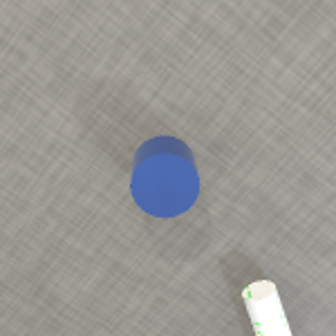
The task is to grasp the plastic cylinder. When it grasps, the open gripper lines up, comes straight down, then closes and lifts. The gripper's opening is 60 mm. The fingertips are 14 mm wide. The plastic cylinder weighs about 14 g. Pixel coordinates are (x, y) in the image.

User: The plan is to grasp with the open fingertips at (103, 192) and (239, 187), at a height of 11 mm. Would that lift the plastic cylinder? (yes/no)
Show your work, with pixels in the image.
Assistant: Way in: clear.
The fingers overlap it by 13 mm from their tips.
Width at the pads: 28 mm
Once gripped, the pads press on it about 5° from head-on.
Weight: about 14 g
Center of mass: (164, 175), 8 mm horizontally from the middle of where it's gripped
The pads can hold that.
Answer: yes
